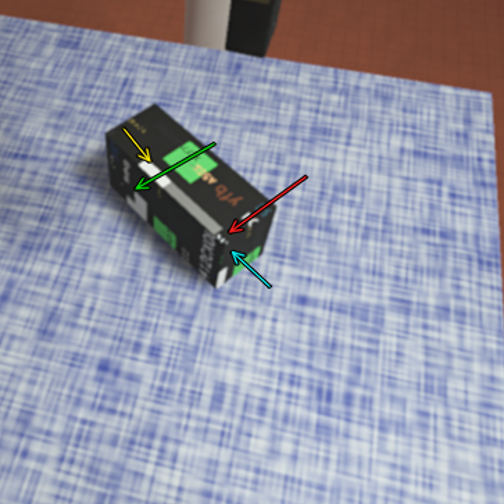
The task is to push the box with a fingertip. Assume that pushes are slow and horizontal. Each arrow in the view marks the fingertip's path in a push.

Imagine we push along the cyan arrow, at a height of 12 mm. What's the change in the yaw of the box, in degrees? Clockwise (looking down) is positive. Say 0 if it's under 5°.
0
